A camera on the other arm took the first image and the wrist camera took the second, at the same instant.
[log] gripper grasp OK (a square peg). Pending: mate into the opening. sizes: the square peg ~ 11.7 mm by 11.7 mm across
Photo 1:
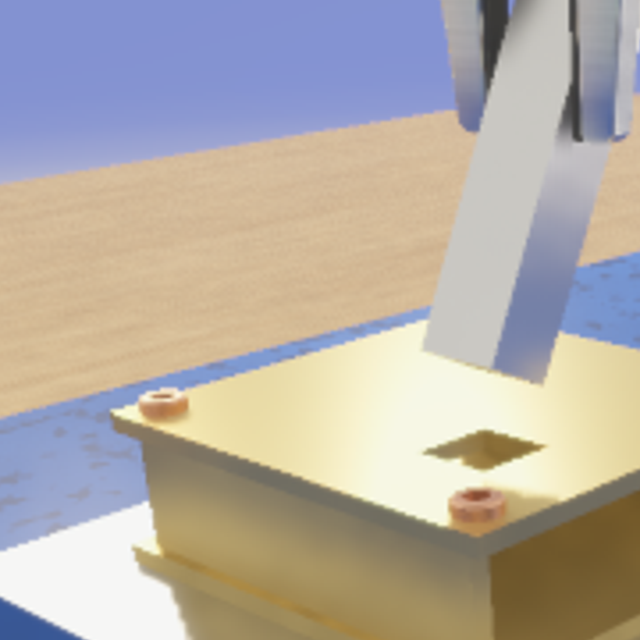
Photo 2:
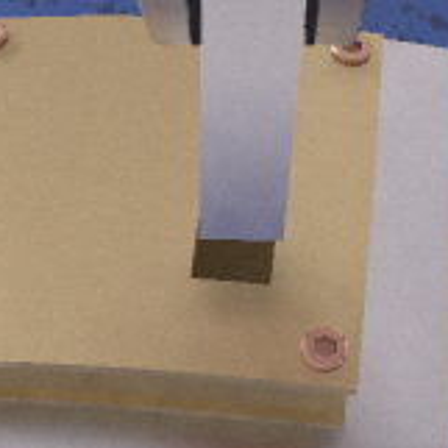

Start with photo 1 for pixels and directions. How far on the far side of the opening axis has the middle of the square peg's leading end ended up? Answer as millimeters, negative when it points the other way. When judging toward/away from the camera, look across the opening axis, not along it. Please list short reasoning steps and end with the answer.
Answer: Photo 1: tip at (482, 368), opening at (484, 449)
Photo 2: tip at (240, 216), opening at (234, 246)
Let g be the gap along the axis, d the offset away from photo 1's camera, and s the offset to the right in photo 1
s ≈ 0.4 mm
In photo 1 it looks 10.2 mm out along the axis: 0.94 g + 0.33 d = 10.2
In photo 2 it looks 1.1 mm across the axis (right is positive): -0.61 d + 0.79 s = 1.1
Solving: g = 11.3 mm, d = -1.3 mm
=> -1.3
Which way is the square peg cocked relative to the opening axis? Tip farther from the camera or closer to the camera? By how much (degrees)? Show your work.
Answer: If it were straight, the square peg would be seen about 74° from end-on
It's seen about 92° from end-on
Its back end leans 92 - 74 = 18° farther from the camera, so its tip points closer to the camera
=> Closer, 18°
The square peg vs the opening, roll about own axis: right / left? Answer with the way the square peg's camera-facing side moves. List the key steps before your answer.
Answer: Across its tip, its midline runs from (447, 359) to (518, 378)
Matched to the opening, that would run from (450, 360) to (515, 377)
So it's rolled about 6° right
=> Right
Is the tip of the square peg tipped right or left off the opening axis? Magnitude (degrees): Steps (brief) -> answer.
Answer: Tip at (482, 368)
30 mm back along its center line: (546, 136)
If it were straight, that would be at (468, 125)
The difference has a component of 78.3 px right
At about 8.15 px/mm, that's 78.3 / 8.15 = 9.6 mm
Its back end leans asin(9.6 / 30) = 19° that way, so its tip points left
=> Left, 19°
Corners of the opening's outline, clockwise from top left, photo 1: (417, 452), (484, 428), (550, 446), (483, 472)
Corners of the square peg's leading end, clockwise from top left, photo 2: (200, 194), (280, 196), (283, 241), (198, 239)
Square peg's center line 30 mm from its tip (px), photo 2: (250, 29)
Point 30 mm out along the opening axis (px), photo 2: (229, 141)
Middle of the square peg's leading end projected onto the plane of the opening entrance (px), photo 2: (241, 251)
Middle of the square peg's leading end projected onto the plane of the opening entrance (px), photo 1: (487, 452)
